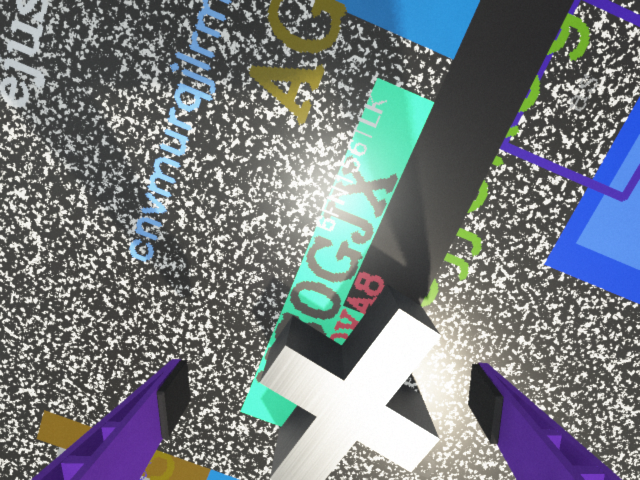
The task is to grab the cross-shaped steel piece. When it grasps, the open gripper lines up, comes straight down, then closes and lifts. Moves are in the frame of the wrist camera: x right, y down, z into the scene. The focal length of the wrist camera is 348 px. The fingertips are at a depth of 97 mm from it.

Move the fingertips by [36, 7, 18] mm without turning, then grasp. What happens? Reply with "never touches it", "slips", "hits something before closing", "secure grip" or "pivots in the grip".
hits something before closing

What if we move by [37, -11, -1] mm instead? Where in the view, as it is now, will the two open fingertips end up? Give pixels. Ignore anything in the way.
[320, 343] and [604, 346]
